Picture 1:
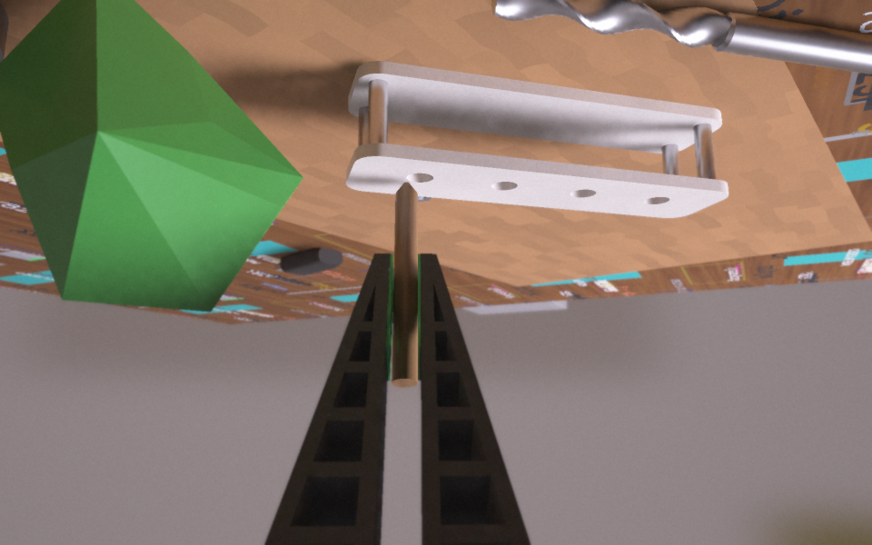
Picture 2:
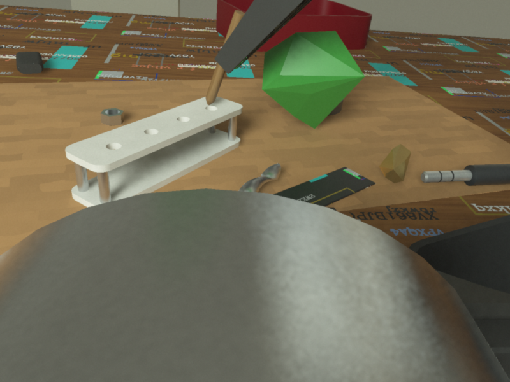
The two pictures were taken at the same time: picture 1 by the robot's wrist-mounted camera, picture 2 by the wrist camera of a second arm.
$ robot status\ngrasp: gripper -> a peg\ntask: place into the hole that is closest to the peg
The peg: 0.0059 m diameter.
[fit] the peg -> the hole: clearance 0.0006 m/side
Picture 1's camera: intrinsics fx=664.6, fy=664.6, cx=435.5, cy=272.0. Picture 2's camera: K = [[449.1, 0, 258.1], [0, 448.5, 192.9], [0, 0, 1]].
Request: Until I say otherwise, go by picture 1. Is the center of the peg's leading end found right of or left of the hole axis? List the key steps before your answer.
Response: Tip at [406, 183], hole at [420, 177]
Gap along the axis ≈ 0.4 mm
Pushed straight in, it lands at [406, 182]
Its miss has a component of 13.3 px left
Scale that way ≈ 3.79 px/mm
Offset = 13.3 / 3.79 = 3.5 mm
=> left
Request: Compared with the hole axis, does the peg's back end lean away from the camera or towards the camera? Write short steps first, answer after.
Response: If it were straight, the peg would be seen about 71° from end-on
It's seen about 53° from end-on
Its back end leans 71 - 53 = 18° towards the camera, so its tip points away from the camera
=> towards
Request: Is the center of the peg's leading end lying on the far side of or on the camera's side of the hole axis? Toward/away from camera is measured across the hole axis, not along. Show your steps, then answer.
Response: Picture 1: tip at [406, 183], hole at [420, 177]
Picture 2: tip at [208, 104], hole at [211, 108]
Let g be the gap along the axis, d the offset away from picture 1's camera, and s the offset to the right in picture 1
s ≈ -3.5 mm
In picture 1 it looks 1.6 mm out along the axis: 0.94 g + 0.34 d = 1.6
In picture 2 it looks -1.8 mm across the axis (right is positive): -0.9 d - 0.43 s = -1.8
Solving: g = 0.4 mm, d = 3.7 mm
=> far side
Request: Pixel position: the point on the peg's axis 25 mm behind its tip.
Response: [405, 265]
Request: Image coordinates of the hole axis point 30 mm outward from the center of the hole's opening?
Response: [419, 290]
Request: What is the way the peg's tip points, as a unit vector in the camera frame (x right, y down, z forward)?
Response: [-0.01, -0.87, 0.49]
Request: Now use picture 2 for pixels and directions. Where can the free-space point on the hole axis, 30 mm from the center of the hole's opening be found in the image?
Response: [213, 55]
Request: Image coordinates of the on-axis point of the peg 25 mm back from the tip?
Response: [221, 66]
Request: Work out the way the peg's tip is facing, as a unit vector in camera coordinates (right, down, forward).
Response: [-0.36, 0.74, 0.58]
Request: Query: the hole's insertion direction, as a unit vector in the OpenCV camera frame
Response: [-0.09, 0.85, 0.52]
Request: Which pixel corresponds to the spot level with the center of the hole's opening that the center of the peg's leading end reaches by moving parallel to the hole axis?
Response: [208, 105]
